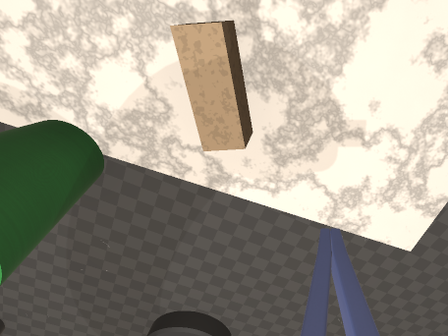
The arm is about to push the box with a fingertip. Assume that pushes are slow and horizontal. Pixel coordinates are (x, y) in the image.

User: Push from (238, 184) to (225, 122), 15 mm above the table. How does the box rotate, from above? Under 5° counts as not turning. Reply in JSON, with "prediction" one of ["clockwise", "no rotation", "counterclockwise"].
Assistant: {"prediction": "no rotation"}
